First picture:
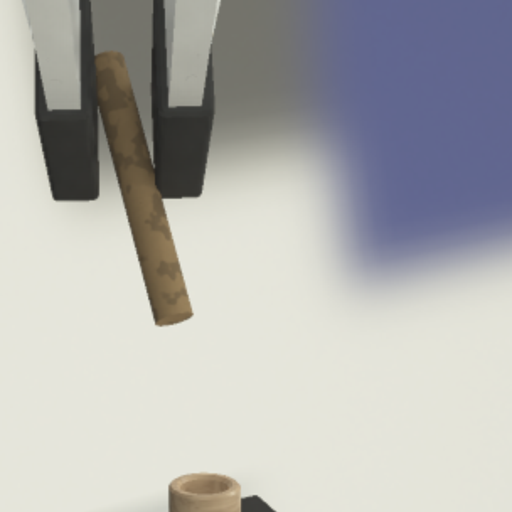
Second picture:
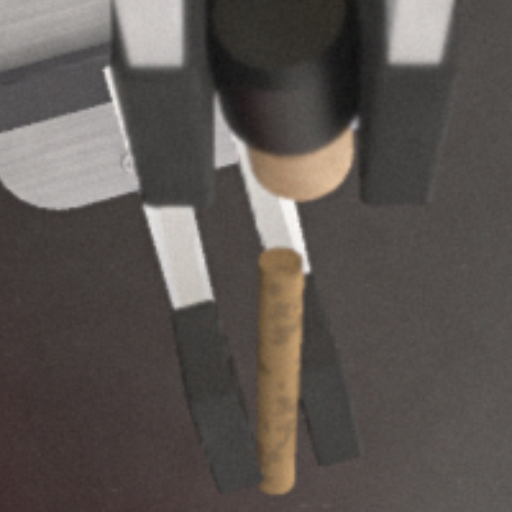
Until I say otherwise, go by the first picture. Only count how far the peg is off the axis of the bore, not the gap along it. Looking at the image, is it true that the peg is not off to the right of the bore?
Yes

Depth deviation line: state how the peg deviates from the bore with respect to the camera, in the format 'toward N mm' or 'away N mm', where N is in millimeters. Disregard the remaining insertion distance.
toward 1.6 mm

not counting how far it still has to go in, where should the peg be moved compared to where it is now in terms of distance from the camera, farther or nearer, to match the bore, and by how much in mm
farther, 1.6 mm

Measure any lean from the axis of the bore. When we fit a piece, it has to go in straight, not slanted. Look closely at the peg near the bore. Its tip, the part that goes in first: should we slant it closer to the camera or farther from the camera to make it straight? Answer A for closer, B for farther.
B

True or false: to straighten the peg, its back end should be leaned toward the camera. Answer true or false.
true

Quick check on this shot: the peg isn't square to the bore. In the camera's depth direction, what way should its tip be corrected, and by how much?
Away from the camera, 23.1°

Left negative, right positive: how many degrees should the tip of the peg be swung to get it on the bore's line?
-14.1°
